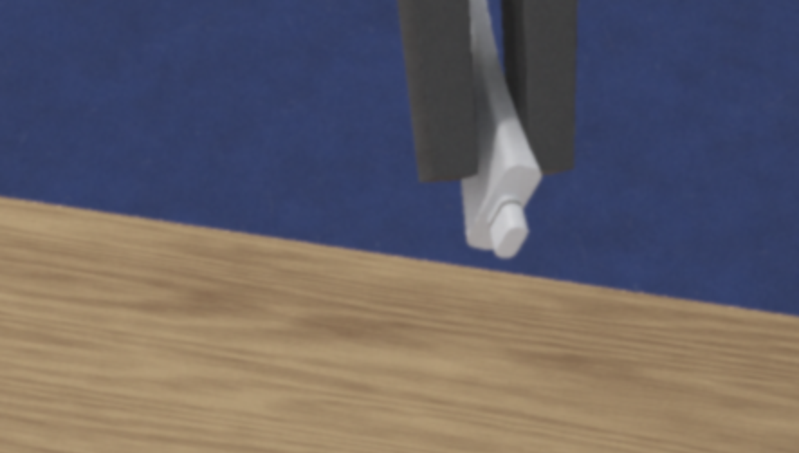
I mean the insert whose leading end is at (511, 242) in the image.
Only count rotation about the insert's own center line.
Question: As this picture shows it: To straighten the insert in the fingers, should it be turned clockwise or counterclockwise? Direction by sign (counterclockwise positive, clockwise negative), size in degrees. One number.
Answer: 19
